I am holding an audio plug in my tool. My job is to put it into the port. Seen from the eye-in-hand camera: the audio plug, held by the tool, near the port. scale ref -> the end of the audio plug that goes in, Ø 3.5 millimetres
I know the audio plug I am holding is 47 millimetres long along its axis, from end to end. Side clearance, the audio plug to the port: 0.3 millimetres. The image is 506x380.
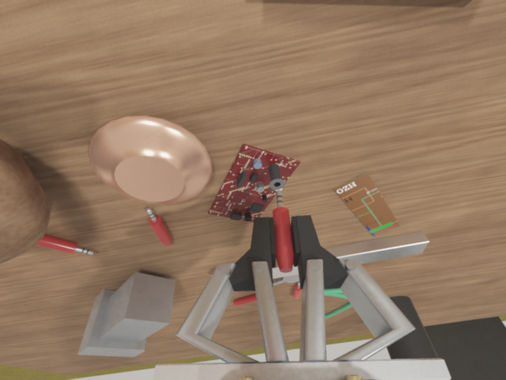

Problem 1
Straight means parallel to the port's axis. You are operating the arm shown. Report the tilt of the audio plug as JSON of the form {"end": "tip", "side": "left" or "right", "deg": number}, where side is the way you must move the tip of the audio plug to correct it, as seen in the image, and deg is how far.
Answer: {"end": "tip", "side": "left", "deg": 5}
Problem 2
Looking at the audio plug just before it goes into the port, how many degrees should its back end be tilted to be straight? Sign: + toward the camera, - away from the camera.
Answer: +3°
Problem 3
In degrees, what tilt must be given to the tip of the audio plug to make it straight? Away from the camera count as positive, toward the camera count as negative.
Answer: +3°
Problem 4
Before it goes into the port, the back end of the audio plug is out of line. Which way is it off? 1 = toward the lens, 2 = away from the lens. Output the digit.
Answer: 2
